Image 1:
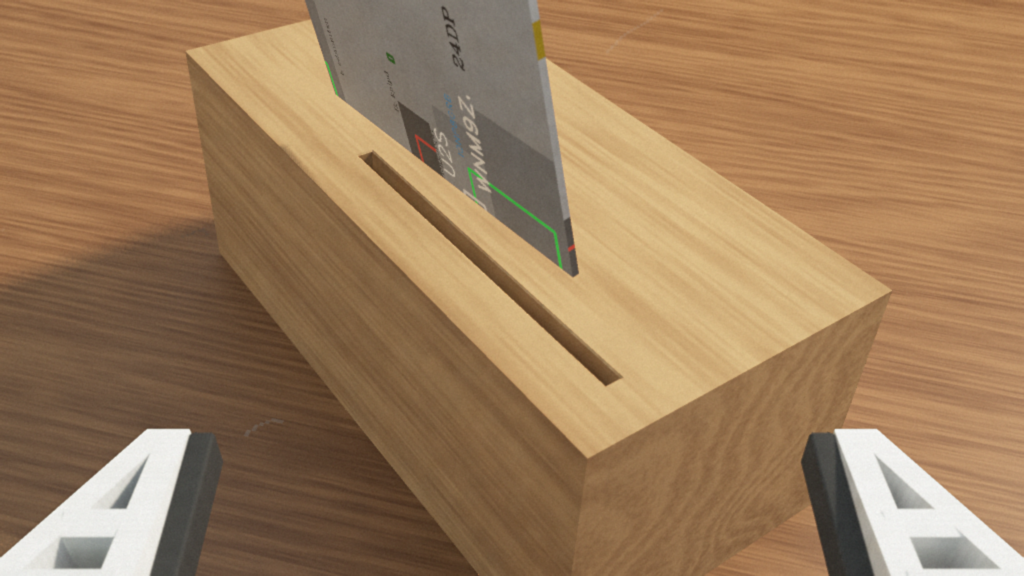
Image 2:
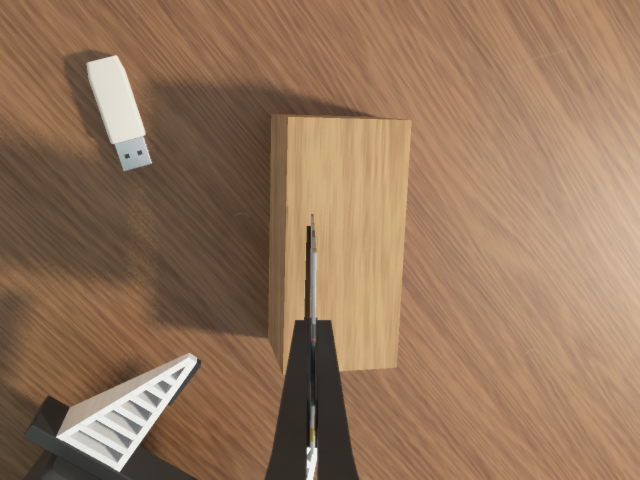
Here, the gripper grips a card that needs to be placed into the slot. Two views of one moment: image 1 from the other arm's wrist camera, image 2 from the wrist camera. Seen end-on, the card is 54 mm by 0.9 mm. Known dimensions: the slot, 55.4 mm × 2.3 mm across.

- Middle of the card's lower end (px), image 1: [441, 173]
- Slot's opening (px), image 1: [473, 252]
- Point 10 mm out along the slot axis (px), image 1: [475, 187]
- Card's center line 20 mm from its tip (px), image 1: [406, 35]
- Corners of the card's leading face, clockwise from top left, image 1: [340, 99], [345, 96], [571, 268], [565, 273]
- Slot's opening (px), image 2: [307, 293]
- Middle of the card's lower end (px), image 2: [311, 282]
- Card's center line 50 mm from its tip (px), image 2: [312, 317]
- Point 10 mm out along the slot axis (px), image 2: [312, 300]
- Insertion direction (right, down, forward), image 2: [-0.23, -0.21, 0.95]
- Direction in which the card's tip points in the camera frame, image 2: [-0.02, -0.16, 0.99]
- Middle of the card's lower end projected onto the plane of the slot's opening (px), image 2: [307, 276]
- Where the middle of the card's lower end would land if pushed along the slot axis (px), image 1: [441, 226]
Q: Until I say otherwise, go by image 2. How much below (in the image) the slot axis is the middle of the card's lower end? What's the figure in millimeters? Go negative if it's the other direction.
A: -6.8
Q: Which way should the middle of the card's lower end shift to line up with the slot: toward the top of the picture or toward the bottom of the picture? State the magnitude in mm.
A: Down, 6.8 mm
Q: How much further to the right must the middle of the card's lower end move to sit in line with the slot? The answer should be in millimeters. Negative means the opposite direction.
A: 0.2
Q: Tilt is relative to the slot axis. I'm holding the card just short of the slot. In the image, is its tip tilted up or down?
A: Down
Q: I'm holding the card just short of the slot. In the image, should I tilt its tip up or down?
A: Up
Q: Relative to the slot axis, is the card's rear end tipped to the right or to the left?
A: Left
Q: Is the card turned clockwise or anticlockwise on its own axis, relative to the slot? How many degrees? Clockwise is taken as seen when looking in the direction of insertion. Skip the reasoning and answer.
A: Anticlockwise, 1°
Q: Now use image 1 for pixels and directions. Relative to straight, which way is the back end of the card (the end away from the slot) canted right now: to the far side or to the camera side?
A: Camera side
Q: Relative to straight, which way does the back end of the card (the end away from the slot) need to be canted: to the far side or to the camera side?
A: Far side
